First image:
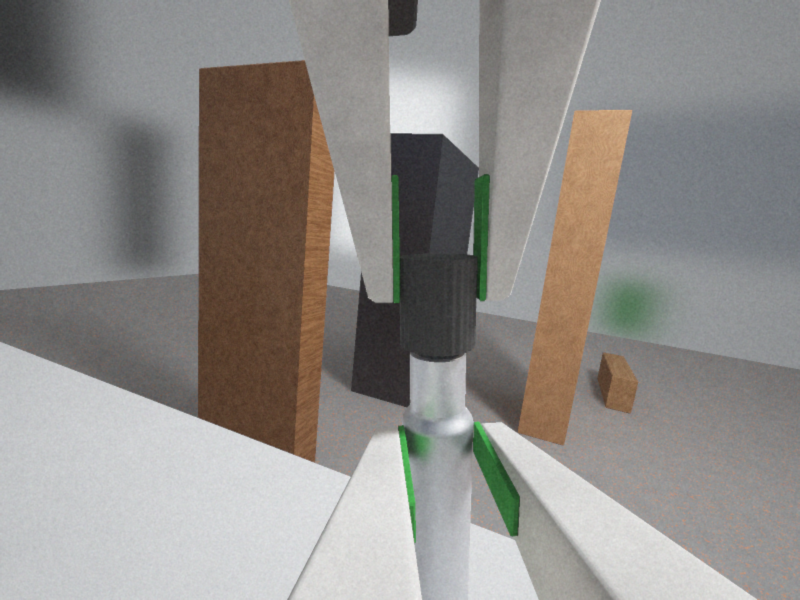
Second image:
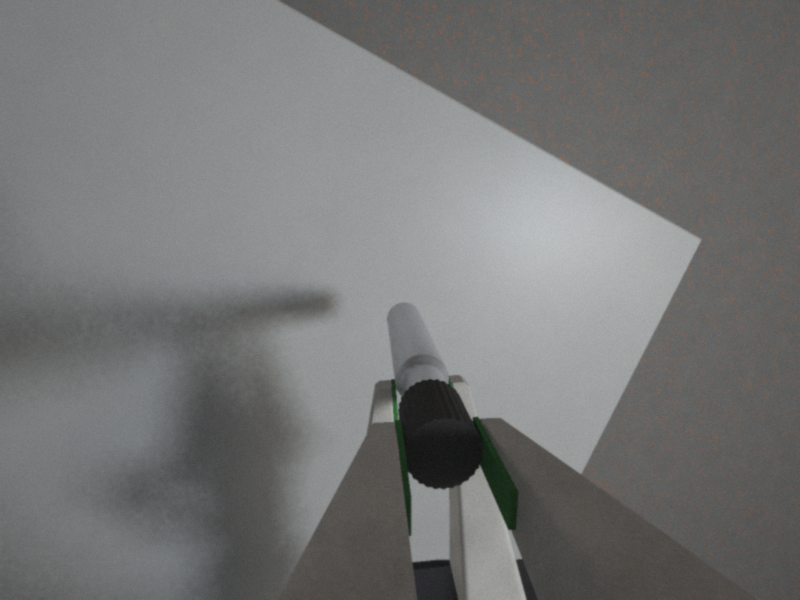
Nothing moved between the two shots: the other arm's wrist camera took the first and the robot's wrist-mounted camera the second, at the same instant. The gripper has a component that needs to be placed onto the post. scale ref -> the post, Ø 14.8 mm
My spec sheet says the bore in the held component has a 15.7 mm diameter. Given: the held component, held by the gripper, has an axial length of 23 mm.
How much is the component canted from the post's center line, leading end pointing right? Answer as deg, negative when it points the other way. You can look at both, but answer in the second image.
0
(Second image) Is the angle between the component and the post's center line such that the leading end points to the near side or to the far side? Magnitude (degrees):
0°
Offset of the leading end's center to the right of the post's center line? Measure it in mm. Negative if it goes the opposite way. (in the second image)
-0.1
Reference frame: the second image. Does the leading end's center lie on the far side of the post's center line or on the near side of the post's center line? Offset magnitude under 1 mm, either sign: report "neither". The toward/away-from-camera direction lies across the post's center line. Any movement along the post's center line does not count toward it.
neither
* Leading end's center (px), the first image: (437, 343)
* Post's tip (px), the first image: (437, 351)
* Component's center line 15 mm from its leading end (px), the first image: (437, 287)
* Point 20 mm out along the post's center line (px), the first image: (438, 276)
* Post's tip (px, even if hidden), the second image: (429, 405)
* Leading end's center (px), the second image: (430, 408)
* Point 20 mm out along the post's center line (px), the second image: (440, 443)
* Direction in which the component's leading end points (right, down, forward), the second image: [-0.07, -0.21, 0.98]
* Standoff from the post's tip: 2.1 mm
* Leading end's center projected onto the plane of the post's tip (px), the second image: (429, 405)
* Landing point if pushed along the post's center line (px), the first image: (437, 351)
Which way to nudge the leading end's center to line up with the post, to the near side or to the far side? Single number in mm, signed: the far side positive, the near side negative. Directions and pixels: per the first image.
0.0
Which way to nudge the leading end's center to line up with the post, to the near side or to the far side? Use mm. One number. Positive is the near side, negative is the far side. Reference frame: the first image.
0.0
